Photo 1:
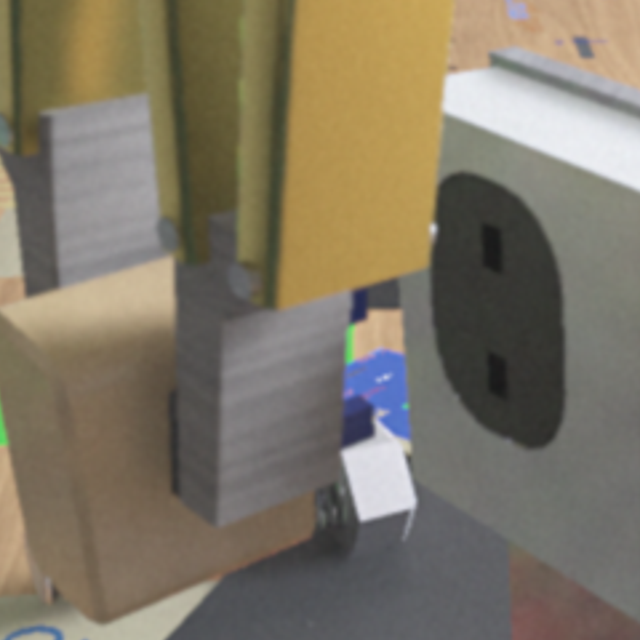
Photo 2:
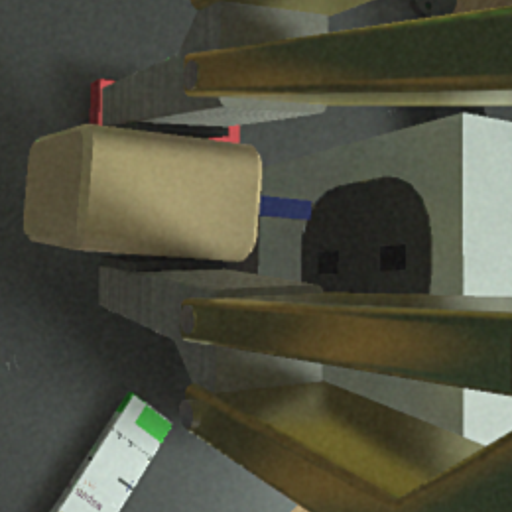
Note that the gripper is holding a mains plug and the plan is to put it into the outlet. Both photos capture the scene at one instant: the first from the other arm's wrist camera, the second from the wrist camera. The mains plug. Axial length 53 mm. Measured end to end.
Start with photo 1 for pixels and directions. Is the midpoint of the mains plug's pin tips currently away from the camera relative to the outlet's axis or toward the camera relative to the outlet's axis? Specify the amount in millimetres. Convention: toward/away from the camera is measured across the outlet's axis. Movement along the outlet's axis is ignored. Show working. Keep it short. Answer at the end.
Photo 1: tip at [366, 356], outlet at [494, 313]
Photo 2: tip at [278, 209], outlet at [358, 260]
Let g be the gap along the axis, d the offset away from photo 1's camera, and s the offset downward in photo 1
s ≈ 0.7 mm
In photo 1 it looks 21.2 mm out along the axis: 0.85 g + 0.53 d = 21.2
In photo 2 it looks -9.7 mm across the axis (down is positive): -0.84 d + 0.55 s = -9.7
Solving: g = 17.5 mm, d = 12.0 mm
=> 12.0 mm away
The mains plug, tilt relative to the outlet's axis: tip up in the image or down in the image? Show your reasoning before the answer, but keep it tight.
Tip at [366, 356]
50 mm back along its center line: [58, 469]
If it were straight, that would be at [53, 451]
The difference has a component of 18.7 px down in the image
At about 7.23 px/mm, that's 18.7 / 7.23 = 2.6 mm
Its rear end leans asin(2.6 / 50) = 3° that way, so its tip points up in the image
=> Up
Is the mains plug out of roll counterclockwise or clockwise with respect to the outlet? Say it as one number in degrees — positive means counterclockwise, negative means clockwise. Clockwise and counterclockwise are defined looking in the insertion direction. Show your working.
Across its tip, its midline runs from [361, 278] to [370, 430]
Matched to the outlet, that would run from [354, 274] to [376, 435]
So it's rolled about 7° clockwise
=> -7
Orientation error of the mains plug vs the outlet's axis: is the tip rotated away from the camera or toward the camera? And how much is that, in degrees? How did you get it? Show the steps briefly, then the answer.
Tip at [366, 356]
50 mm back along its center line: [58, 469]
If it were straight, that would be at [53, 451]
The difference has a component of 2.7 px away from the camera
At about 2.43 px/mm, that's 2.7 / 2.43 = 1.1 mm
Its rear end leans asin(1.1 / 50) = 1° that way, so its tip points toward the camera
=> 1° toward
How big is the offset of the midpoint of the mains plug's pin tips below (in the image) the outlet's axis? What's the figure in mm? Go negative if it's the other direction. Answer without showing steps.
0.7
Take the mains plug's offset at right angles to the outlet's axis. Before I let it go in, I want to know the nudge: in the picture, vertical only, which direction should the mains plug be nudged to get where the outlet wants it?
Up
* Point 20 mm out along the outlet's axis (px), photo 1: [386, 345]
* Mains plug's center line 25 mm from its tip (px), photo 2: [175, 199]
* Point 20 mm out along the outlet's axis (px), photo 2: [283, 253]
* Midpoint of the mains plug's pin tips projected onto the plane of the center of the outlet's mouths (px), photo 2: [341, 216]
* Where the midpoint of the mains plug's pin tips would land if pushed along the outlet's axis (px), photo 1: [458, 329]
